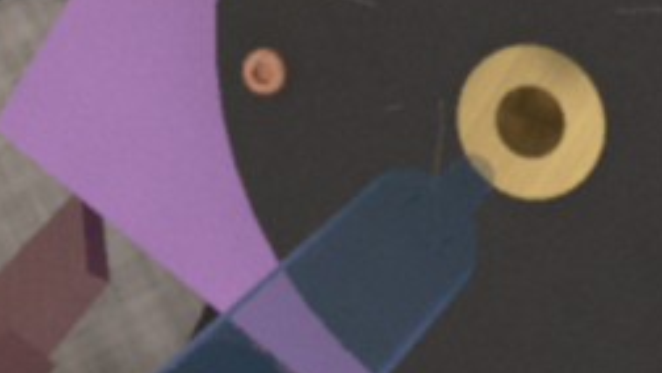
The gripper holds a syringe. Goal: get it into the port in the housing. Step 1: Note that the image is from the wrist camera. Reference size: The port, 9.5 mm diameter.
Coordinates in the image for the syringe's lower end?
[475, 174]
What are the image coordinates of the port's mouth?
[530, 122]
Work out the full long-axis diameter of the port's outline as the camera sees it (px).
75
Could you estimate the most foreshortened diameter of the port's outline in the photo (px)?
69
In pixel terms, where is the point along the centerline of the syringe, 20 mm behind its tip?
[390, 260]
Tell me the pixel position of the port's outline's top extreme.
[530, 85]
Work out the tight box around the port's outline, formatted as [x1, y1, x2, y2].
[495, 85, 565, 159]
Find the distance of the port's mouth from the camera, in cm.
18.0 cm
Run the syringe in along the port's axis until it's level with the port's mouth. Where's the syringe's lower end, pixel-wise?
[528, 108]
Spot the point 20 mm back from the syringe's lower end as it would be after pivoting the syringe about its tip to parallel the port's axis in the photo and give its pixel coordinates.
[412, 252]
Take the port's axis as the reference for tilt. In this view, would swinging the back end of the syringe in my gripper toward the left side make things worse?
Yes
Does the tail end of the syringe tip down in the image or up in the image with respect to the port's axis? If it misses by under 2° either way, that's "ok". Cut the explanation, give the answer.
down
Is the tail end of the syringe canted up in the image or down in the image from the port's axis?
down
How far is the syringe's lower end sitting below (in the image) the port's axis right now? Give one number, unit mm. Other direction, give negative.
-2
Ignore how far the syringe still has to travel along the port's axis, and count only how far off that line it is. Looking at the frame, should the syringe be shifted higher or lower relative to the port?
Lower
